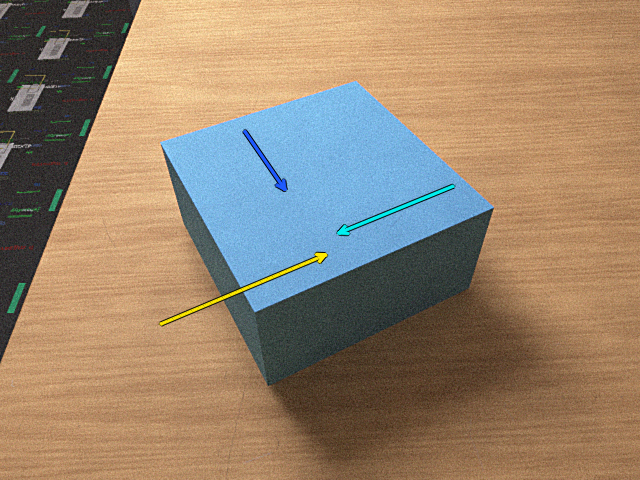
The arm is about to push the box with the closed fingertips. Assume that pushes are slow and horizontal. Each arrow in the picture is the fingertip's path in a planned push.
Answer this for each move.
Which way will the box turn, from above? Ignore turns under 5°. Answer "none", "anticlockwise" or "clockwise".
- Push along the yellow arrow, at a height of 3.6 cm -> anticlockwise
